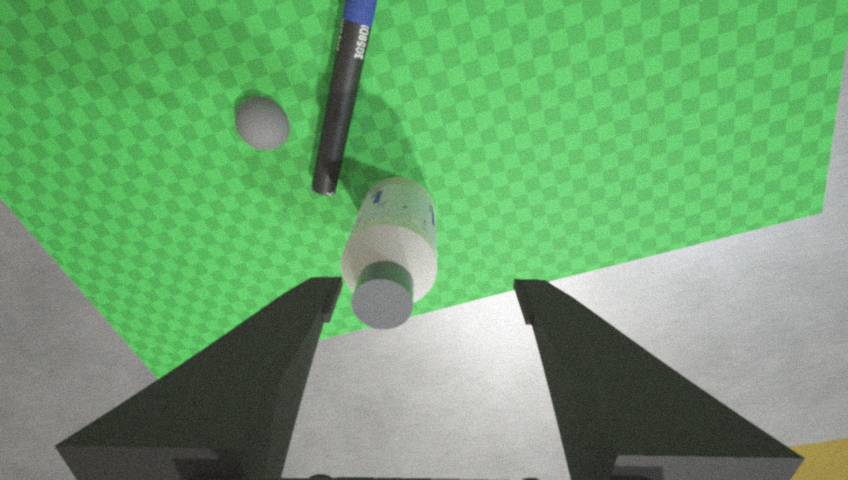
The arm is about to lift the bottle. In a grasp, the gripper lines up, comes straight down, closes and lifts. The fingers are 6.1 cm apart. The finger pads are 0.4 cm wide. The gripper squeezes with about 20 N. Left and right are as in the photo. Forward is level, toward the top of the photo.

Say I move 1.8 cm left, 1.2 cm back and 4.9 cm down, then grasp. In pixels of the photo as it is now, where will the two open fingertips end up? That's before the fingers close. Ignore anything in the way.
(327, 245) and (453, 246)

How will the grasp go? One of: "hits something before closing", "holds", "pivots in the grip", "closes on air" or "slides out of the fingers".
slides out of the fingers

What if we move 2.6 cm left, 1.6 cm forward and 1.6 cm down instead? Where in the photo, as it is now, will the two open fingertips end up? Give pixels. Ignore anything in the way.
(278, 219) and (440, 221)

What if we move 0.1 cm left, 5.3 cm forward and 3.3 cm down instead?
(344, 111) and (509, 112)

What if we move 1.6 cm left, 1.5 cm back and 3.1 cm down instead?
(323, 270) and (459, 272)

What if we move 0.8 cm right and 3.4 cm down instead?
(377, 237) and (517, 238)

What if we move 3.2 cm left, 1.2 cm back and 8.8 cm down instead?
(318, 214) and (425, 215)

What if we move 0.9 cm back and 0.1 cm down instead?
(345, 300) and (510, 302)

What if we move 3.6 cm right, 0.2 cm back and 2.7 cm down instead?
(440, 250) and (586, 252)
